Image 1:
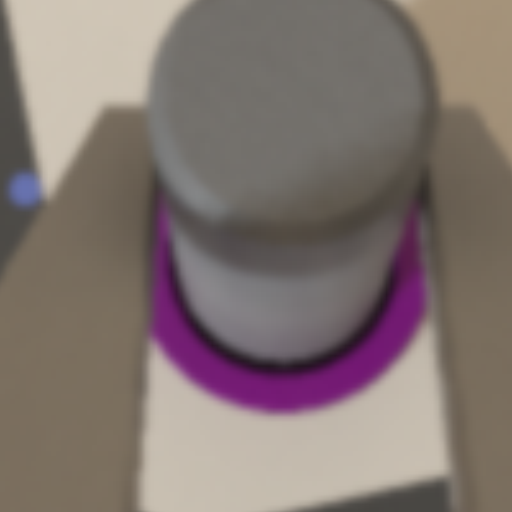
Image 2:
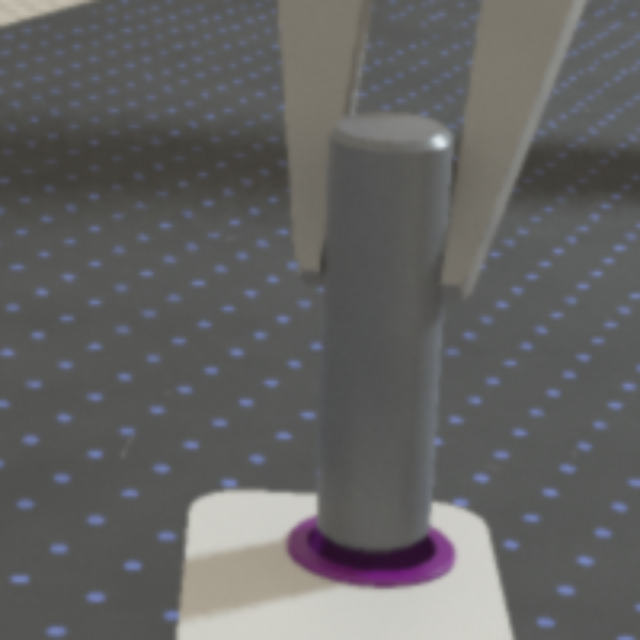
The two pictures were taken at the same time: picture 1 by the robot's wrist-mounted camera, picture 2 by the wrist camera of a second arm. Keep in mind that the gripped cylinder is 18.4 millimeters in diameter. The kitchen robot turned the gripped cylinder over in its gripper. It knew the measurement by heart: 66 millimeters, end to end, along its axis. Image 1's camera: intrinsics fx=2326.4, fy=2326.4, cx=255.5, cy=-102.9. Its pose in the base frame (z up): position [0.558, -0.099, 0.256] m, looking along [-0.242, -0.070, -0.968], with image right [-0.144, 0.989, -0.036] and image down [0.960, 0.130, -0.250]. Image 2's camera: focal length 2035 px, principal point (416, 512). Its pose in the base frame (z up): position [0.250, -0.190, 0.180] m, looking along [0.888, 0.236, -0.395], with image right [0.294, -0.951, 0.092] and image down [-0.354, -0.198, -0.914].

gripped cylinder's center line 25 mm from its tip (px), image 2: (379, 386)
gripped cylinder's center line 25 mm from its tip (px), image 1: (285, 209)
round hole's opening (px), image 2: (371, 543)
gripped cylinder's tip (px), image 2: (373, 529)
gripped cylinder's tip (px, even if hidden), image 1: (282, 257)
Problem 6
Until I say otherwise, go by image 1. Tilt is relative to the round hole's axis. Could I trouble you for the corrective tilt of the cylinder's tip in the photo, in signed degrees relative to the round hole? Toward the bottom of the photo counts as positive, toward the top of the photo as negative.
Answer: -3°
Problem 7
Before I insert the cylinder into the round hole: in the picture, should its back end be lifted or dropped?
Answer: Dropped
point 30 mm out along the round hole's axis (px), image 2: (387, 368)
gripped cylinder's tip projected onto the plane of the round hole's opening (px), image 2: (371, 542)
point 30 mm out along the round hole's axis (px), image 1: (273, 218)
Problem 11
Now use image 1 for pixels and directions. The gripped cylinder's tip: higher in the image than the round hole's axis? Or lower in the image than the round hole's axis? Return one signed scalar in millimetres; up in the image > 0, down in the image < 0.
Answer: -0.2
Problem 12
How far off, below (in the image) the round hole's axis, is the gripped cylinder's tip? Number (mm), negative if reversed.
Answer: 0.2
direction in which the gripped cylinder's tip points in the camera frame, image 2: [-0.05, 0.90, 0.44]
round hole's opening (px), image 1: (282, 257)
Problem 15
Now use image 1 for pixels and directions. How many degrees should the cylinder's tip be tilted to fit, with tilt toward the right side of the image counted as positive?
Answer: 2°
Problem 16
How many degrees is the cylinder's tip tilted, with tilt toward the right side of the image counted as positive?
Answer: -2°
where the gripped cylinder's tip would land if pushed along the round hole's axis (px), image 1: (282, 259)
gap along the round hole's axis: 2.4 mm
